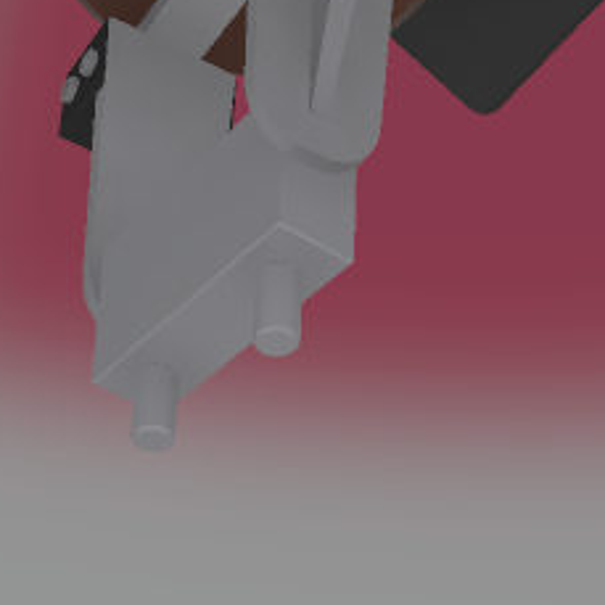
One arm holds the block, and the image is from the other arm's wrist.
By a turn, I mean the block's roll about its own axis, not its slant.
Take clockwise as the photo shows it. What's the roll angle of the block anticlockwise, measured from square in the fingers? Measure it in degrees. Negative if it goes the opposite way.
-6

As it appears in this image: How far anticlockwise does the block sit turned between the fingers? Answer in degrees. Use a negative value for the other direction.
-6

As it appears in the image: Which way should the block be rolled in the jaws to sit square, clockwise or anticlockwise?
Anticlockwise
